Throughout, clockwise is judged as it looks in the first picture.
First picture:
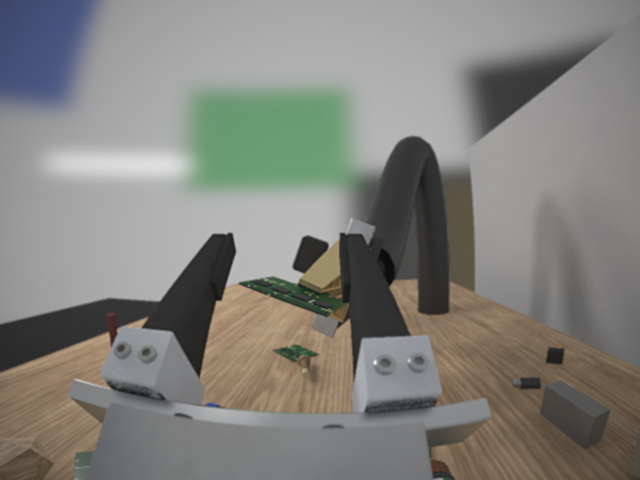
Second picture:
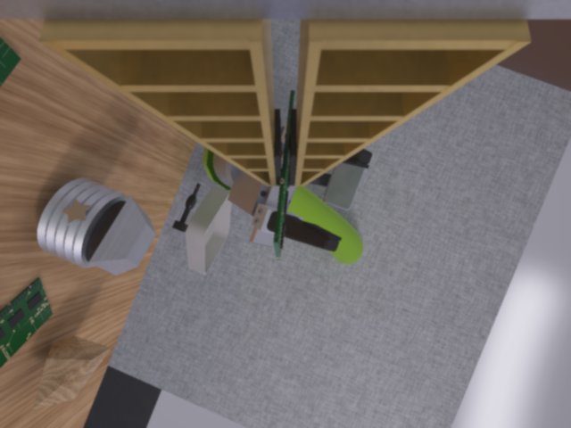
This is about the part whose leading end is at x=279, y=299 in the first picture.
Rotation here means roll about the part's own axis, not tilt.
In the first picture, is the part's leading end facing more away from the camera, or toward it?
Toward
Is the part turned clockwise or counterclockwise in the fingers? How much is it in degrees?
6 degrees counterclockwise
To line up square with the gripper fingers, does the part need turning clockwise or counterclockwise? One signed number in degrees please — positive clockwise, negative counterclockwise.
6
